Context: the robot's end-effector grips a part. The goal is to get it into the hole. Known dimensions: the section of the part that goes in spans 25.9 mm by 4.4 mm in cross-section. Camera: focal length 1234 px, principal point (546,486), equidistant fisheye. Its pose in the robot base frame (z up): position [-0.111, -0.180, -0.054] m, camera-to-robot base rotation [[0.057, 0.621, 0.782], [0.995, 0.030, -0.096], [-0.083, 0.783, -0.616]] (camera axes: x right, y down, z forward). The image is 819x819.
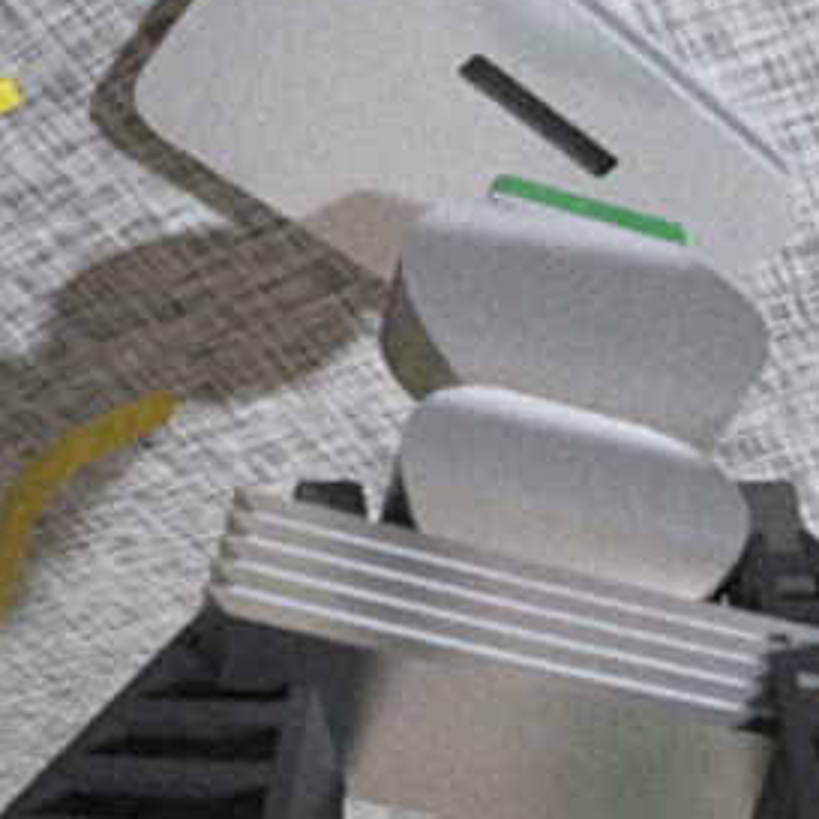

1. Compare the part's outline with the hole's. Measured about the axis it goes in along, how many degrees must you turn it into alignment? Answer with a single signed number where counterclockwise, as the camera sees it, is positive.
-25.7 degrees

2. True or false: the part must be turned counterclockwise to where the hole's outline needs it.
False

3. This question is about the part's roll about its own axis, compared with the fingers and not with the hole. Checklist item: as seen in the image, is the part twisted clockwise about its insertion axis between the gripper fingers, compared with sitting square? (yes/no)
Yes

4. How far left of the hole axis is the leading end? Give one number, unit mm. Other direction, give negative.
-7.8

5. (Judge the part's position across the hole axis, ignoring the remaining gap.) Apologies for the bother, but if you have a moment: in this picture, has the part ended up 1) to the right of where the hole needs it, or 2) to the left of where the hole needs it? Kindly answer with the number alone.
1

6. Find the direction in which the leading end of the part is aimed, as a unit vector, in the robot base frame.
[0.02, 0.02, -1.00]

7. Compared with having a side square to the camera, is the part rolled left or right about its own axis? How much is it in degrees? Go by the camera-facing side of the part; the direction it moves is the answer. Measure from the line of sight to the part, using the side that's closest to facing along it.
Right, 11.5 degrees

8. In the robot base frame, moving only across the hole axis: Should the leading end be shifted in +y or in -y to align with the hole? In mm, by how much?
-y, 7.4 mm

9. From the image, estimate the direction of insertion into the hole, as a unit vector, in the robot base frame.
[0.00, 0.00, -1.00]

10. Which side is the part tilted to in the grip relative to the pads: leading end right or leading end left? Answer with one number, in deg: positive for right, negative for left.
+5.8

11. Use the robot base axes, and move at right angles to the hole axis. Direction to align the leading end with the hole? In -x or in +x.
-x

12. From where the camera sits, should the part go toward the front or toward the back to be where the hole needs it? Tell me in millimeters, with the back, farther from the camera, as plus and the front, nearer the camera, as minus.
-2.1 mm

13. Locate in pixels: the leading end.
(588,210)

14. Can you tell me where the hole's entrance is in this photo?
(540,117)

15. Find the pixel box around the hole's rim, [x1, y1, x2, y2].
[453, 50, 622, 181]

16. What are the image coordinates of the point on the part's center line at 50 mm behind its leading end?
(549,521)

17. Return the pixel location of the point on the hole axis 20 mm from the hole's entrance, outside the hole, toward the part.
(526,208)

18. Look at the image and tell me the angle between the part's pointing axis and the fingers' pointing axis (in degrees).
7.3 degrees

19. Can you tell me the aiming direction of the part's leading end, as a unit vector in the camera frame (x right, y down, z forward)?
[0.10, -0.77, 0.63]

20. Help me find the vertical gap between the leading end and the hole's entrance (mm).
16.3 mm

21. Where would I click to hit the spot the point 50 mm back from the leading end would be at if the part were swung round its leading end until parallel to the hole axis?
(558,527)

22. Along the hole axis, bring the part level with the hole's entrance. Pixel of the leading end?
(595,136)
